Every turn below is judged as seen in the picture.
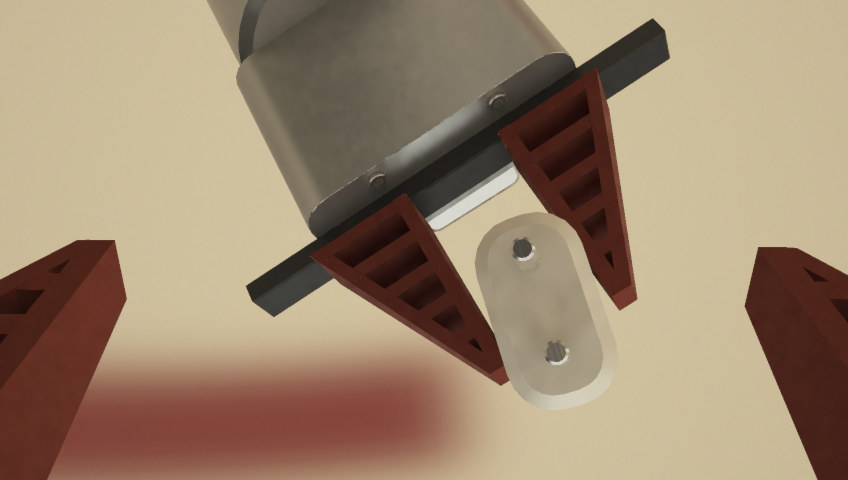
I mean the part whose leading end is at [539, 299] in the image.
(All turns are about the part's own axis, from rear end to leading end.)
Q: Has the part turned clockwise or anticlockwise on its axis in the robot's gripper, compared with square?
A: Clockwise
